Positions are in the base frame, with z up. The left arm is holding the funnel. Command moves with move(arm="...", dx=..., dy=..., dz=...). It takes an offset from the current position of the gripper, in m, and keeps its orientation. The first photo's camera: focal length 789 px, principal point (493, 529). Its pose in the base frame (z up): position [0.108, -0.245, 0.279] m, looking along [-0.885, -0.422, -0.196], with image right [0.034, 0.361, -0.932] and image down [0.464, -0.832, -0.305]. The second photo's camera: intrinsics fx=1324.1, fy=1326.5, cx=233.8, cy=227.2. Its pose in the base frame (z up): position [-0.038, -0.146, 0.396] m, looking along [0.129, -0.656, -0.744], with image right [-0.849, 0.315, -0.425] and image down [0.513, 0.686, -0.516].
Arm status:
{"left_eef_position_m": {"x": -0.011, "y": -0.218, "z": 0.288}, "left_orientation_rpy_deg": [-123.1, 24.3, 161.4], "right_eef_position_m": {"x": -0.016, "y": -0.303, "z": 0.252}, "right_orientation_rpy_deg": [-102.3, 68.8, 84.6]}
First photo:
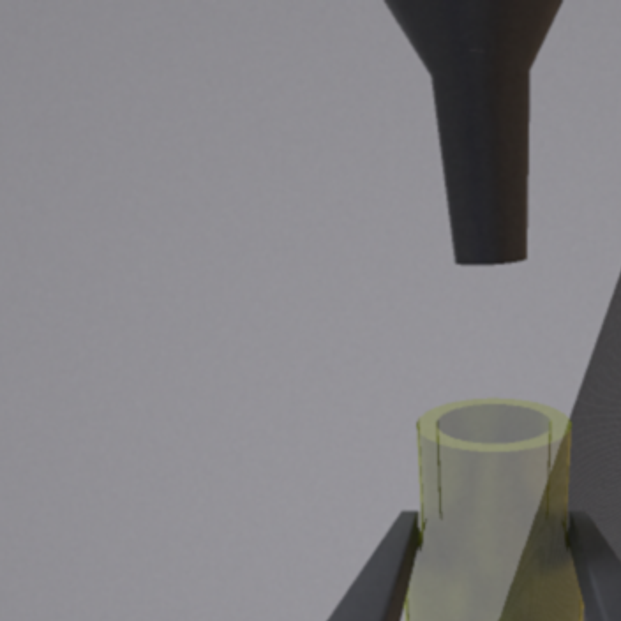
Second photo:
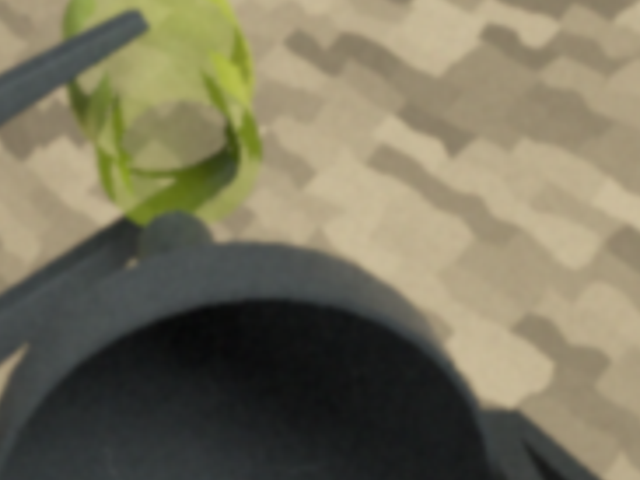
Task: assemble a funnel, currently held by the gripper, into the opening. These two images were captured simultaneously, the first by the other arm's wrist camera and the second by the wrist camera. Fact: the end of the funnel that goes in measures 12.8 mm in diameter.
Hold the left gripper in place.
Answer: move(arm="left", dx=0.000, dy=0.000, dz=0.000)
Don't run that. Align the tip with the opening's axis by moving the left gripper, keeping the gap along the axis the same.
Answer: move(arm="left", dx=-0.004, dy=0.000, dz=-0.001)
